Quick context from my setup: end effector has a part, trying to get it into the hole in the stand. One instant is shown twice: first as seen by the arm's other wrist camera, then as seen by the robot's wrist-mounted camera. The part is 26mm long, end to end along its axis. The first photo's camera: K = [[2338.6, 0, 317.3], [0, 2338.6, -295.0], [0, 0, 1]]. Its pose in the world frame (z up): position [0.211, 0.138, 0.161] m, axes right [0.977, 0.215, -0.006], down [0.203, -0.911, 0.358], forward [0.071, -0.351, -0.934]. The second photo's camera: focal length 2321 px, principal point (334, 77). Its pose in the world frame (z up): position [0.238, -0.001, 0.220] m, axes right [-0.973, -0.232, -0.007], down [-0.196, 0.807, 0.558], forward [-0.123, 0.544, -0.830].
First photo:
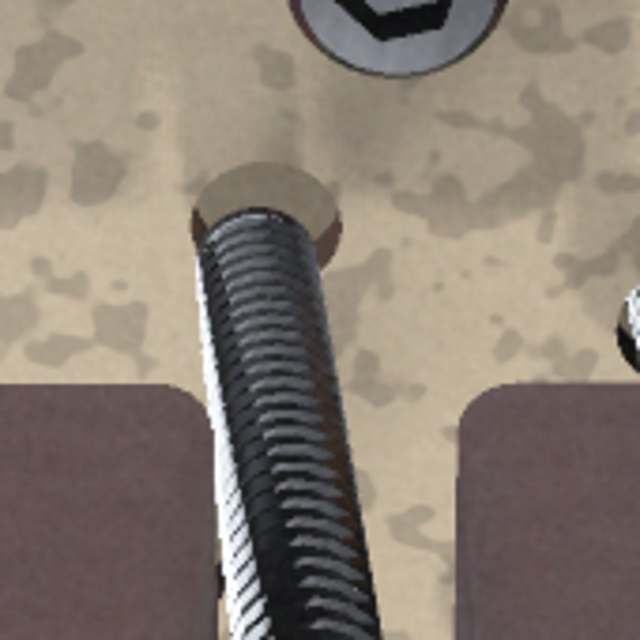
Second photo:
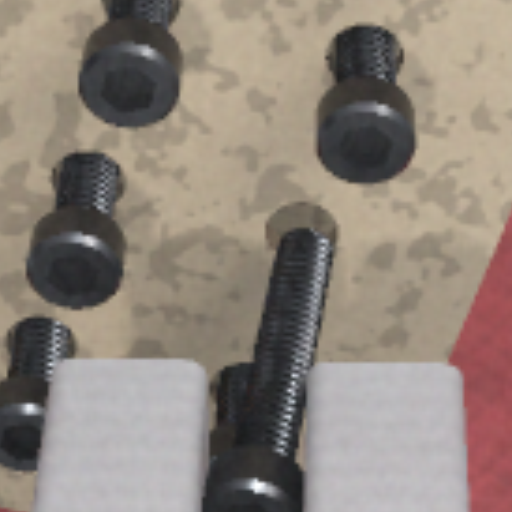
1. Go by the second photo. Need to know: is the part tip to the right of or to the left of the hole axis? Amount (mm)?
Right, 0.3 mm
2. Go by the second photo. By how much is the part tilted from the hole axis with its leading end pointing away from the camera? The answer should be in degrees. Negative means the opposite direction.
0
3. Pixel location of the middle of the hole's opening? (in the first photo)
(266, 227)
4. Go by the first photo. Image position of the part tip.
(255, 255)
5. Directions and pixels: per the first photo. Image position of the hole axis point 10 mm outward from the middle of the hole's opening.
(257, 419)
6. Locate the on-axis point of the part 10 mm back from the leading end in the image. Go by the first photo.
(282, 454)
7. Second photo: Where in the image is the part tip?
(305, 249)
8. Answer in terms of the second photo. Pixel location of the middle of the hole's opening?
(301, 231)
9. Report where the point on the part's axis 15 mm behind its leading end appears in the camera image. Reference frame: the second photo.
(275, 398)
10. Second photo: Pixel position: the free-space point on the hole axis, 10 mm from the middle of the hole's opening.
(298, 326)
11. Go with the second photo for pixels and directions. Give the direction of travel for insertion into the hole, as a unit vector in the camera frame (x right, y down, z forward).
[0.01, -0.56, 0.83]
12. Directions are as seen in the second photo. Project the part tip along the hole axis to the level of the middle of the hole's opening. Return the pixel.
(306, 232)
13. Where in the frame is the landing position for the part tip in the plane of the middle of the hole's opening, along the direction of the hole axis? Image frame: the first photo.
(256, 224)
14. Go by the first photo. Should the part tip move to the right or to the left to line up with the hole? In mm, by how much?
Right, 0.3 mm
